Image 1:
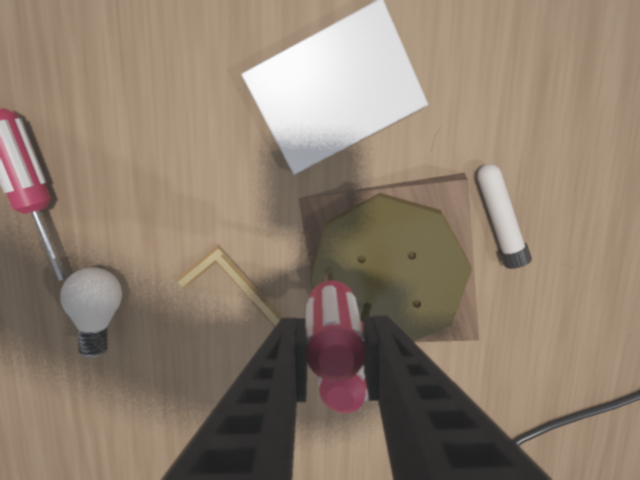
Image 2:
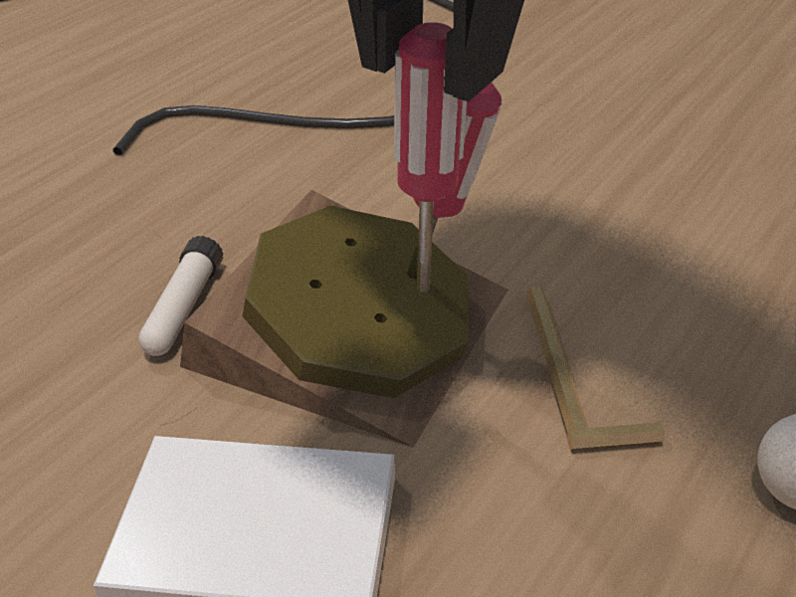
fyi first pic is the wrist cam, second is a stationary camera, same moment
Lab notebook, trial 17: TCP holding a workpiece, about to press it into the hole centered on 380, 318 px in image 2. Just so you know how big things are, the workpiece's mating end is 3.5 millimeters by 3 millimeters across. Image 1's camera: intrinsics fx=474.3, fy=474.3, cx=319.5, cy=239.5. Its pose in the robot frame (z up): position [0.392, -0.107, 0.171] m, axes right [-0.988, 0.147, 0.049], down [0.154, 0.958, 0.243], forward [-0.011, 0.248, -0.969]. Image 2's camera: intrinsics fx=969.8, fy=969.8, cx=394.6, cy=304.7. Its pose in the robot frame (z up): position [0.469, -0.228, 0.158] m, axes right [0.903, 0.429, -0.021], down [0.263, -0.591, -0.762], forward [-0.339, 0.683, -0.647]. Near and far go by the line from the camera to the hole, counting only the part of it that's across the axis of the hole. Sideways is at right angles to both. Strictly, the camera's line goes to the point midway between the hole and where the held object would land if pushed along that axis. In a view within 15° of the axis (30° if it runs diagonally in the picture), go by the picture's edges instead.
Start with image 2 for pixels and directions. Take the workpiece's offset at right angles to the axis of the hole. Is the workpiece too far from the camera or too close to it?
Too close to the camera, by 5.3 mm.
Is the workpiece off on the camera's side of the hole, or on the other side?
the camera's side
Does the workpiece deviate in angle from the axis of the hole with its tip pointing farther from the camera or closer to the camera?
closer
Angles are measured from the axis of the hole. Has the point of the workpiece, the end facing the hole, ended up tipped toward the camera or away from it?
Toward the camera
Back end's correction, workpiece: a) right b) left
a
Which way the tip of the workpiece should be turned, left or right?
It should be turned to the left.
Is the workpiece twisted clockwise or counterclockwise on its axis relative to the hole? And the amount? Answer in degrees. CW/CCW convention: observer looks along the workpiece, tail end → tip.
clockwise, 7°
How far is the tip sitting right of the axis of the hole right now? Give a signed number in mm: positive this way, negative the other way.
8.4
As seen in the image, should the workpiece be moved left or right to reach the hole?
Left
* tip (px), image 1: (329, 270)
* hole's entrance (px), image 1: (361, 259)
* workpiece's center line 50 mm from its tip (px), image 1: (333, 322)
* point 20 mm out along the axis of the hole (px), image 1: (354, 275)
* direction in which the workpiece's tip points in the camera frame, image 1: [-0.01, -0.24, 0.97]
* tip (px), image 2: (423, 288)
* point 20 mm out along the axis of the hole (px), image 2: (396, 268)
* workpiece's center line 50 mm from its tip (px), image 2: (429, 122)
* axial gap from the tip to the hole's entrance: 21.2 mm
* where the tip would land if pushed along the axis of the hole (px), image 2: (404, 340)
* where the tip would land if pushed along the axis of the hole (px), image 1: (338, 253)
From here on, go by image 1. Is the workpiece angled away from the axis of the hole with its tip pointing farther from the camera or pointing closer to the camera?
farther
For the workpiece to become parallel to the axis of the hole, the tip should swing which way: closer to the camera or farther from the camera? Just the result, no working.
closer
